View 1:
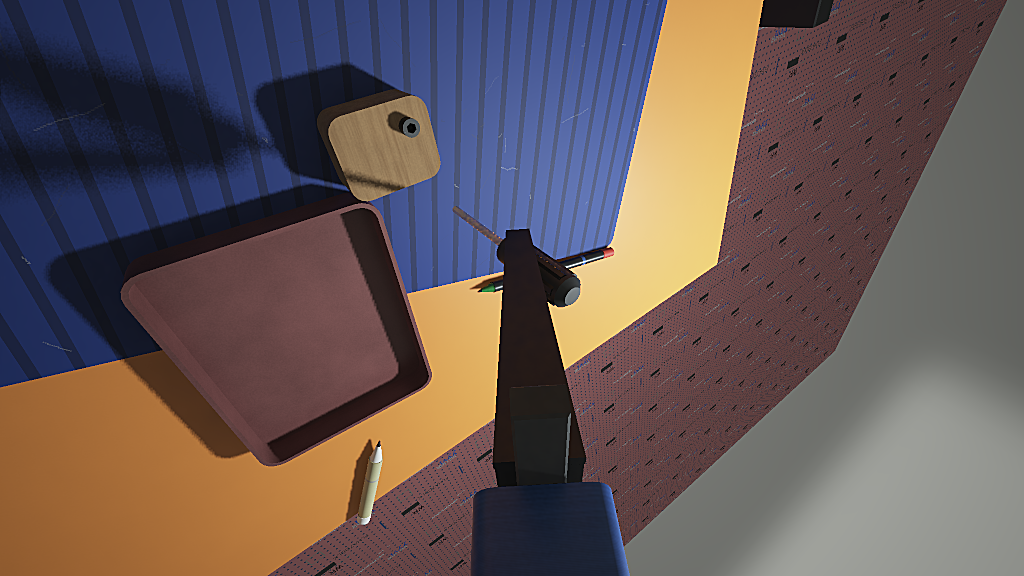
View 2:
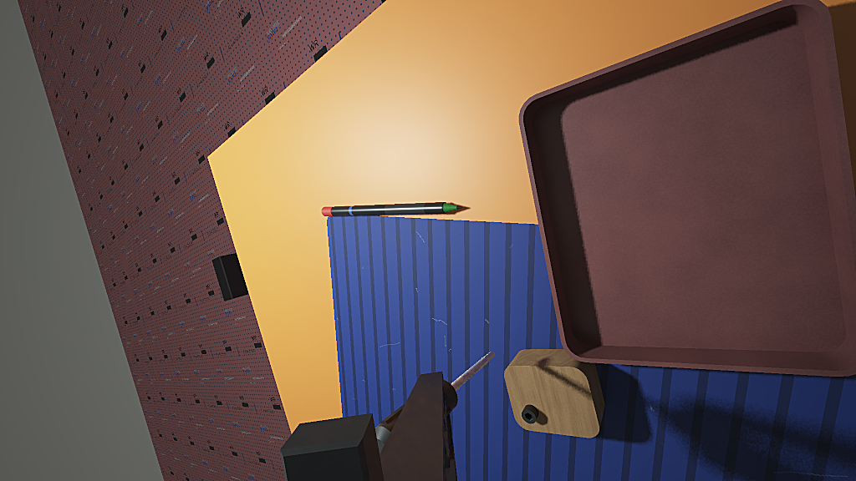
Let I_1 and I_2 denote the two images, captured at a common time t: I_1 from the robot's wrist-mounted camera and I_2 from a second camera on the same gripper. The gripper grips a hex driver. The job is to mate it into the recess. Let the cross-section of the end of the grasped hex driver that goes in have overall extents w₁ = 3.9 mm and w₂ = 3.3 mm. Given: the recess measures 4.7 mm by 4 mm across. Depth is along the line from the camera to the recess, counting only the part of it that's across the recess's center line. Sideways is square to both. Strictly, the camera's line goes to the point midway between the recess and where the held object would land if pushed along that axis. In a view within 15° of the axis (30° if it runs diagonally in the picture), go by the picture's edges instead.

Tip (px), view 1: [455, 208]
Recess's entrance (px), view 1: [411, 128]
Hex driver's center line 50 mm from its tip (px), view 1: [508, 248]
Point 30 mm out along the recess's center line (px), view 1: [437, 141]
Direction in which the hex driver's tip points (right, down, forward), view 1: [-0.59, -0.49, 0.64]
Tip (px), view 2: [492, 354]
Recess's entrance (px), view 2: [528, 416]
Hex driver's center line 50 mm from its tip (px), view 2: [445, 394]
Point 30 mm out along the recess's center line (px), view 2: [511, 450]
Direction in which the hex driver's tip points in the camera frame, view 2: [0.59, -0.11, 0.80]
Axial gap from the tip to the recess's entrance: 9.7 mm
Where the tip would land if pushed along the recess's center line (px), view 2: [498, 346]
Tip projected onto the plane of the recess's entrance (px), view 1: [447, 203]

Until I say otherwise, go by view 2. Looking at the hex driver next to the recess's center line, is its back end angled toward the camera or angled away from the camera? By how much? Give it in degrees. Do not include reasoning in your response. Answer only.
Toward, 1 degree

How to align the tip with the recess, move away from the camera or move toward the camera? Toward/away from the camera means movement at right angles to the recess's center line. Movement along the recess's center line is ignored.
Away

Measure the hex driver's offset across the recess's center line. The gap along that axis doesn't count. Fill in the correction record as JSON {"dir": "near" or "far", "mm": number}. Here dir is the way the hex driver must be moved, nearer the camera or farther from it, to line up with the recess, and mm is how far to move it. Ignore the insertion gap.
{"dir": "far", "mm": 26.9}

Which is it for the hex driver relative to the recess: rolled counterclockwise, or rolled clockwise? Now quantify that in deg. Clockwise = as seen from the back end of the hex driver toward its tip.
Can't tell exactly from this view: probably between 21 degrees clockwise and 9 degrees counterclockwise. A closer look or another angle would help.

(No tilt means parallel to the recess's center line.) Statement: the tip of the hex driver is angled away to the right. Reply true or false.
true

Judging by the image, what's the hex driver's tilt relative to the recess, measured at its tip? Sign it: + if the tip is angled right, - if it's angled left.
4°

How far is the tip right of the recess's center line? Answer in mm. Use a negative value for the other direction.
-35.3

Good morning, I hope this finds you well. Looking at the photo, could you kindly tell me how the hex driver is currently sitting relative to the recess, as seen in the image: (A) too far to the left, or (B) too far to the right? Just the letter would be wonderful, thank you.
A

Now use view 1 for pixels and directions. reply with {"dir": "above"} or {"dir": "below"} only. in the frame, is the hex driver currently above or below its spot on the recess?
{"dir": "below"}
